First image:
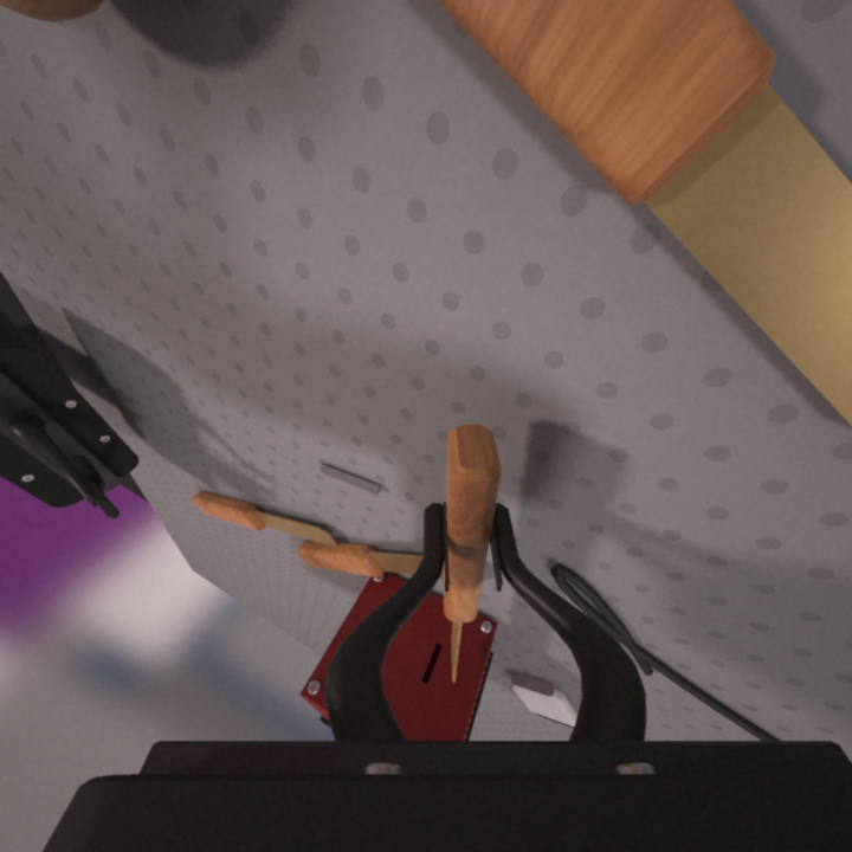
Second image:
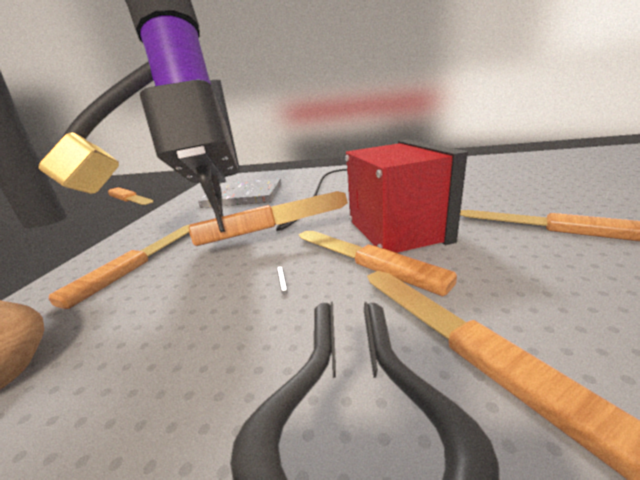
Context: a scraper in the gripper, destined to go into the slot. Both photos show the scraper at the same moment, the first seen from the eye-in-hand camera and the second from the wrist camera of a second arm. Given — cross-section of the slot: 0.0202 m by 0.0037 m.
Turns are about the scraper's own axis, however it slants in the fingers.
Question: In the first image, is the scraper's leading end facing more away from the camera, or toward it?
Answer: Away
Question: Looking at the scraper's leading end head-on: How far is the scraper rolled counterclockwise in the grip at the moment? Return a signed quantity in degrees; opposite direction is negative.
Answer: 0.0
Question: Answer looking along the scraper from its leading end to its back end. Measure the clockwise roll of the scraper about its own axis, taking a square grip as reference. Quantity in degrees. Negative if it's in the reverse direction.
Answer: 0.0
